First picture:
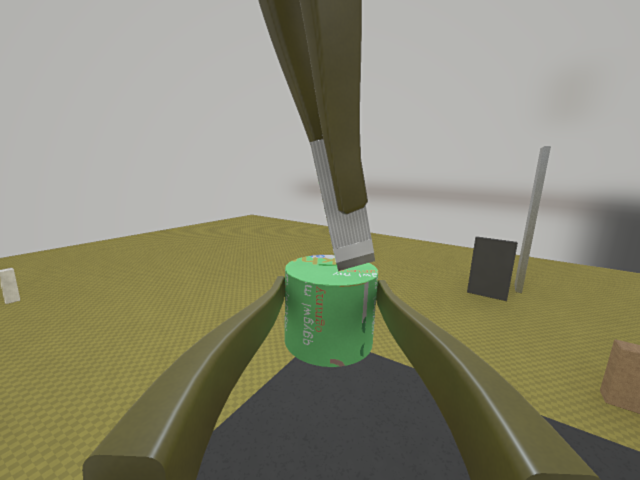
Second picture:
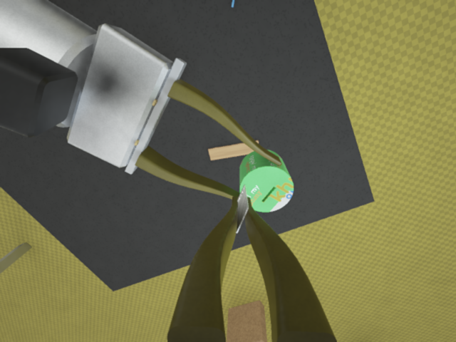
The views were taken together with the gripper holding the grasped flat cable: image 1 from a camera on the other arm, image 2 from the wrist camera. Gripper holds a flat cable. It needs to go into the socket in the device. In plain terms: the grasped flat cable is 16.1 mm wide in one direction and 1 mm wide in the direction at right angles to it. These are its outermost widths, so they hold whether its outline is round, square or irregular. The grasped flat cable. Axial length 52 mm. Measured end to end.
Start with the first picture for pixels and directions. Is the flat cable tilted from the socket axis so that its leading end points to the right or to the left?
right

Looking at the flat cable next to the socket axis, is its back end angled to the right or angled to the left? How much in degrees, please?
left, 13°
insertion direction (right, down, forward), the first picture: [-0.04, 0.98, 0.19]
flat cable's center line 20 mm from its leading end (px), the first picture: (347, 220)
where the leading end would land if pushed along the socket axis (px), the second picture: (240, 188)

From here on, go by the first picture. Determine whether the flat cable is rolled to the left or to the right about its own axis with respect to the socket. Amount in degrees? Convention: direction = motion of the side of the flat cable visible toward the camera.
right, 10°

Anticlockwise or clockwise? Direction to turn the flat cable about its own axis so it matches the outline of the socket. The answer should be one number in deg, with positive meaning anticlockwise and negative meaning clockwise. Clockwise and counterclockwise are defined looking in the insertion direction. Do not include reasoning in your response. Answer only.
-10
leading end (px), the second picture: (240, 193)
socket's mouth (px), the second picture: (268, 194)
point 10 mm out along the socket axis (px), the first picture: (337, 245)
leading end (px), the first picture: (356, 265)

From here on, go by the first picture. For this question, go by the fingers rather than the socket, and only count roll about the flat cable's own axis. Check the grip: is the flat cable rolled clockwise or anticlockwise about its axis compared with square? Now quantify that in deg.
clockwise, 21°
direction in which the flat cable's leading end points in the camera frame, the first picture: [0.21, 0.92, 0.33]
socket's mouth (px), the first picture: (336, 265)
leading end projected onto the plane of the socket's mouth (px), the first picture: (355, 283)

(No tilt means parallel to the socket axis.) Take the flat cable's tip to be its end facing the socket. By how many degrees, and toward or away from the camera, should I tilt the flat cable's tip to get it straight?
10 degrees, toward the camera.

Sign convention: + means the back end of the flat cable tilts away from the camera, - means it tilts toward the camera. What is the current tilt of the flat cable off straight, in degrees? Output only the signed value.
-10

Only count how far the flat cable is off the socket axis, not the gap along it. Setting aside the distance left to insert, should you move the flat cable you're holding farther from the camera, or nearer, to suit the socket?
Farther

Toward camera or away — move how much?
22.3 mm away from the camera.
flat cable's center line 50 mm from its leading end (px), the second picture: (242, 219)
